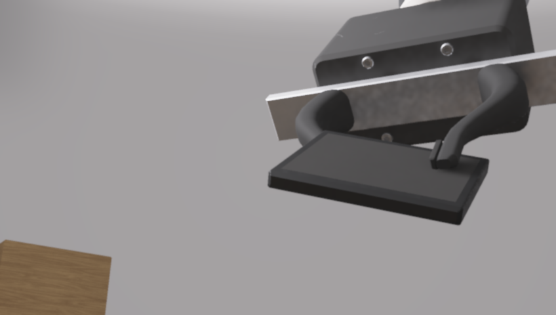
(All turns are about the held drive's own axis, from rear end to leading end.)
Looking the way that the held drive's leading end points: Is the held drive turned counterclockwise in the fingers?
Yes
